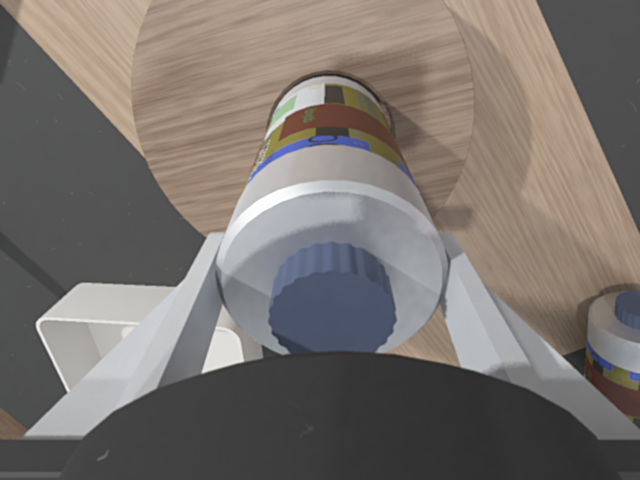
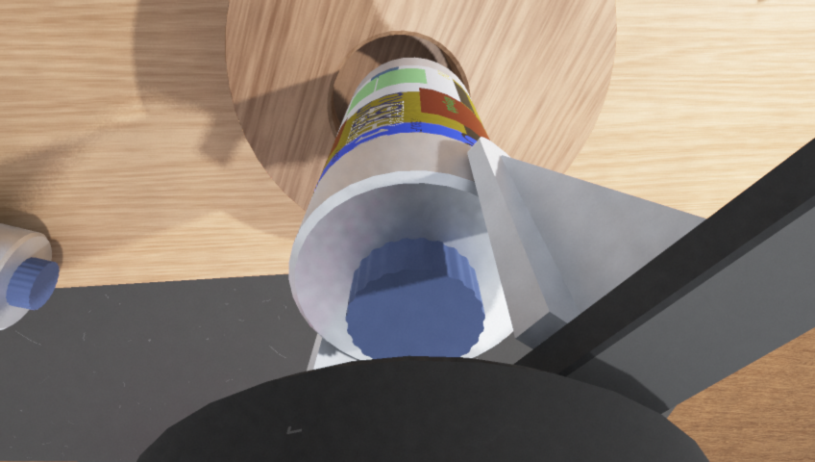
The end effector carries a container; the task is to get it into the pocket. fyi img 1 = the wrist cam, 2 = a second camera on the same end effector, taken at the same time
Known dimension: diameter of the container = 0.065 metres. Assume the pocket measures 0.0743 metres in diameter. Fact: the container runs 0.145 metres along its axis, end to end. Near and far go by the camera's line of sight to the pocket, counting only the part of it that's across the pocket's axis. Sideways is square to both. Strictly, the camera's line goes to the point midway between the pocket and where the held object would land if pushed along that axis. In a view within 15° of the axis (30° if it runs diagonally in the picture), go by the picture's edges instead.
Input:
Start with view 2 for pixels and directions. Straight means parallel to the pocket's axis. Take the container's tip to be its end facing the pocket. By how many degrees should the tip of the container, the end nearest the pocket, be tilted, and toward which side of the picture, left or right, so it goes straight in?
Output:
7° to the left
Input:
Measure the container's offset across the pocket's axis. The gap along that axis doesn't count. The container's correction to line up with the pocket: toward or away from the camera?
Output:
Toward
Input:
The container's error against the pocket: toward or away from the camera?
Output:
Away
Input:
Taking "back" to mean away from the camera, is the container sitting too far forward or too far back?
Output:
too far back
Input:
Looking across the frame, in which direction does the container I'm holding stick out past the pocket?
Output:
To the right.
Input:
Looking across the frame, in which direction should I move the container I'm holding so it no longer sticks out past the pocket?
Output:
To the left.
